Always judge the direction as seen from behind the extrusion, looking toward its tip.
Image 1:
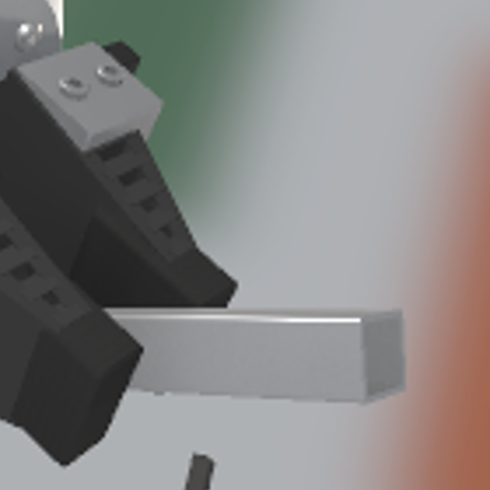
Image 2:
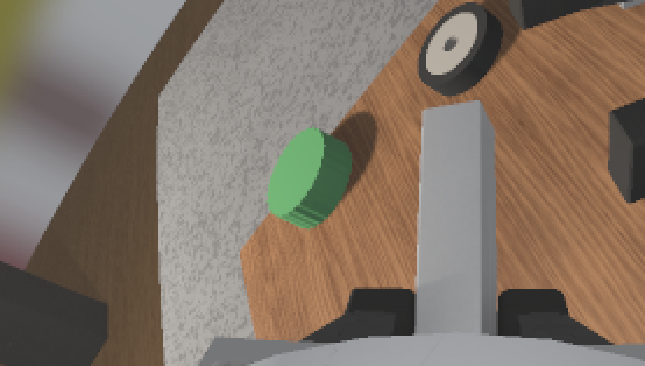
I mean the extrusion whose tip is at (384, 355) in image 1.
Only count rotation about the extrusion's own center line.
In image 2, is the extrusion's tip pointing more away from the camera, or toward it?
Away
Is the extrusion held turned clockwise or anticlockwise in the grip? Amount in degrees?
17° anticlockwise
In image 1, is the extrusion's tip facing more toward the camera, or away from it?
Toward
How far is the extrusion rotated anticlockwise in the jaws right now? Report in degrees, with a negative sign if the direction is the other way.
17
